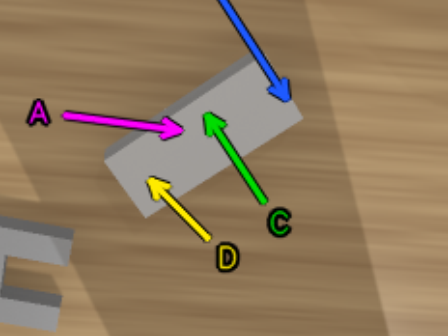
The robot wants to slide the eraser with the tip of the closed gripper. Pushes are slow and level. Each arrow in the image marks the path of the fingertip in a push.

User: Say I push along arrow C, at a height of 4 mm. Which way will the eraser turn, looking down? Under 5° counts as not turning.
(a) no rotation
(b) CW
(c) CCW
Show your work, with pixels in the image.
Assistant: The push goes from (263, 201) to (207, 116).
In the image, it goes mostly up.
The center of mass is at (200, 134).
The push's line passes right of the center of mass.
Pushing up, right of the center of mass, turns it counterclockwise.
Answer: c
